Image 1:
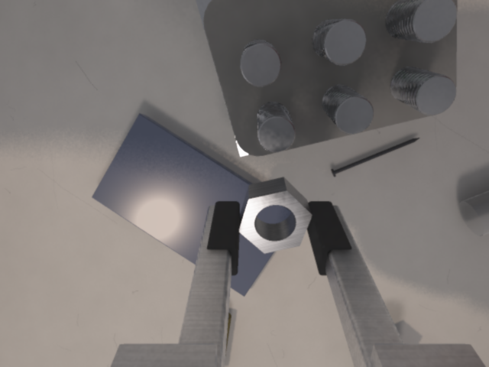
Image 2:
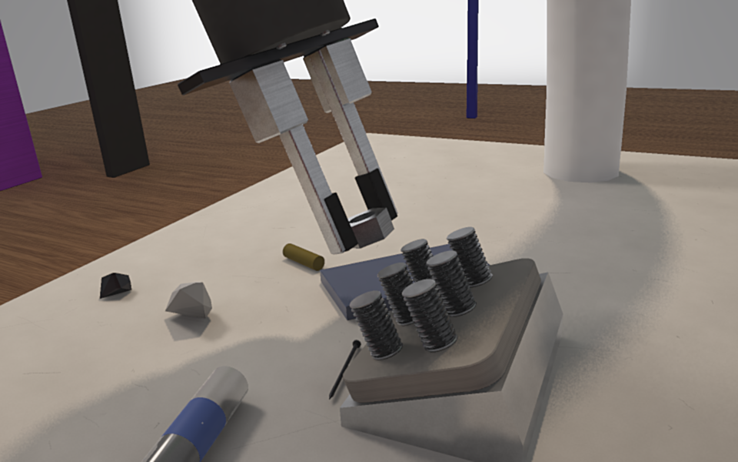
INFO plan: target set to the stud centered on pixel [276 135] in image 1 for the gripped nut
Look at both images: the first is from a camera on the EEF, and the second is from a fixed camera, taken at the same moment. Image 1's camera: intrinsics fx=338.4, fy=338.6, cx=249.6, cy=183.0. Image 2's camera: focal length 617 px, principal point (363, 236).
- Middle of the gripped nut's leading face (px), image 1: (272, 207)
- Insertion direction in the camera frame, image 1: [0.00, -0.43, 0.90]
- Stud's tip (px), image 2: (413, 244)
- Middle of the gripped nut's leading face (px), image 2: (370, 238)
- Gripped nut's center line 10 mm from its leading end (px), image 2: (364, 222)
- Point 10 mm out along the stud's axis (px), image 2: (406, 227)
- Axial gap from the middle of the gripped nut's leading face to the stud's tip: 7.1 mm
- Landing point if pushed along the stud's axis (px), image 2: (375, 249)
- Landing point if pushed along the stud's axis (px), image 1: (272, 199)
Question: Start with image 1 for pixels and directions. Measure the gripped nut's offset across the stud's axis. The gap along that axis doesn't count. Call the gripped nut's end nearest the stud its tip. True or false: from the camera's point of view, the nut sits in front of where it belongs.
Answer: False
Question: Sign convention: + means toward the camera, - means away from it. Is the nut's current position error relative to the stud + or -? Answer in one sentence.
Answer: The error is -.
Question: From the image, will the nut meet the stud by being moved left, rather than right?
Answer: No
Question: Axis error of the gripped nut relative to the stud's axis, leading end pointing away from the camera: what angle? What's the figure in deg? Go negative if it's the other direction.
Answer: 1.6
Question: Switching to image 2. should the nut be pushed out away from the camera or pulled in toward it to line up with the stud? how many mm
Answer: pulled in toward the camera, 21.5 mm
